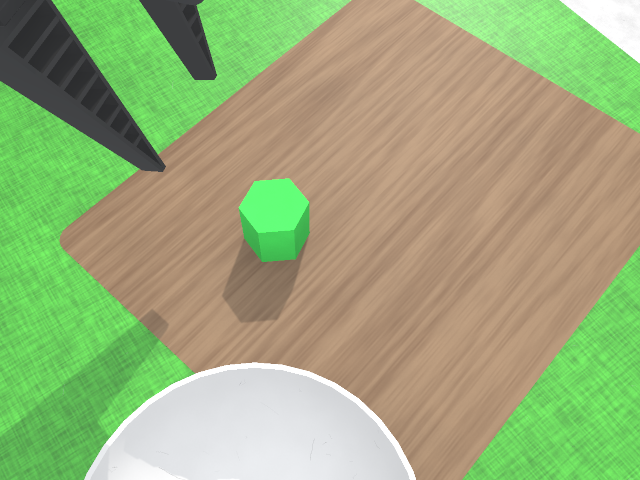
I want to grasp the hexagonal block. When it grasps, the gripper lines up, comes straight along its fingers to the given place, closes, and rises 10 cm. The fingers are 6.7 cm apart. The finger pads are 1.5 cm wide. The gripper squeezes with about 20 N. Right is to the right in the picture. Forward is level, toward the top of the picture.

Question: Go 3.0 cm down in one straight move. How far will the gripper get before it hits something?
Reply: All the way
